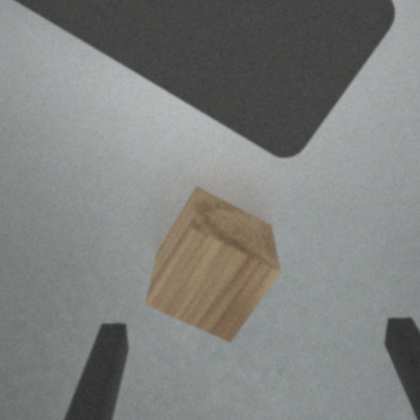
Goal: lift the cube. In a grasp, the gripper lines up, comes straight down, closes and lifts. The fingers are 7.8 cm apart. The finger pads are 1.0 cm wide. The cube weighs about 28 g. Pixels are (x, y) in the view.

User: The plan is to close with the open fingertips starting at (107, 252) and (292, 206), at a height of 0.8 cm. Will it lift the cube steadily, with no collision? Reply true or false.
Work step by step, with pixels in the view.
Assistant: Way in: clear.
The fingers overlap it by 2.8 cm from their tips.
They meet a corner or a slope.
That's too steep for friction to hold.
Answer: false
